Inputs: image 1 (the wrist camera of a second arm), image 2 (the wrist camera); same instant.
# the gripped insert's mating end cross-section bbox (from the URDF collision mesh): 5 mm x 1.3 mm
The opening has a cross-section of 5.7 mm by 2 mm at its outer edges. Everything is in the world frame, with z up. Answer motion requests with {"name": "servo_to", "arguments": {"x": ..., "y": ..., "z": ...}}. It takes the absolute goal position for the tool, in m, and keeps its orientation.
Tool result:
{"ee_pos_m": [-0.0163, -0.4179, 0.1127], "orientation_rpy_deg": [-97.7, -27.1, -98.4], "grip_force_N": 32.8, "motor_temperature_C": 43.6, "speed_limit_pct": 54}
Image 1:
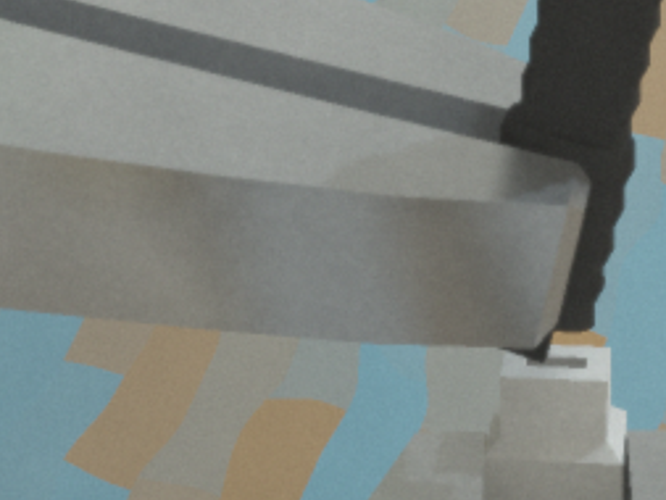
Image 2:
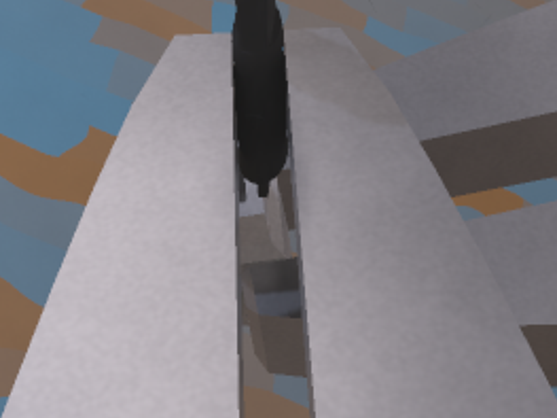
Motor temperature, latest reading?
43.6 C
